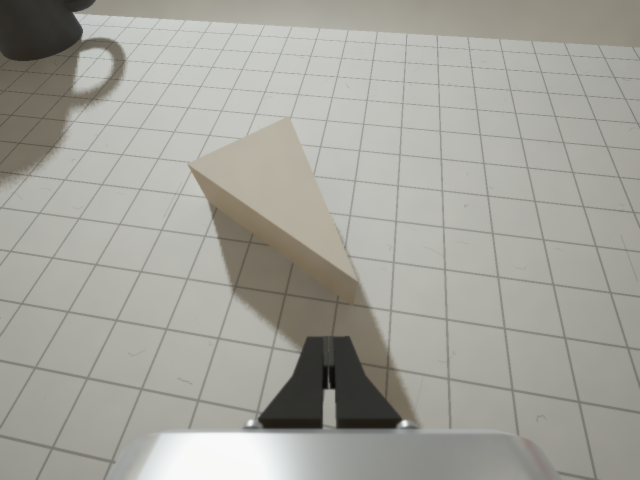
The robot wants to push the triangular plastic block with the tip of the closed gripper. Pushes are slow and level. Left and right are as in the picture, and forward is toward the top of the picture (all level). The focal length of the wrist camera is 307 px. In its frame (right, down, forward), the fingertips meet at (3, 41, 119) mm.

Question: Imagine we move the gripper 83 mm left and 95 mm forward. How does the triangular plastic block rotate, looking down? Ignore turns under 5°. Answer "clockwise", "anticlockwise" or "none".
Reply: none

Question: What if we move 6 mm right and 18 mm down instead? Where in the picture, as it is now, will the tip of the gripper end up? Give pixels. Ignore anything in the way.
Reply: (341, 354)

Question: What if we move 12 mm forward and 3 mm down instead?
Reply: (328, 317)

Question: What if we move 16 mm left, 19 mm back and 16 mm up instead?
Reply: (278, 398)
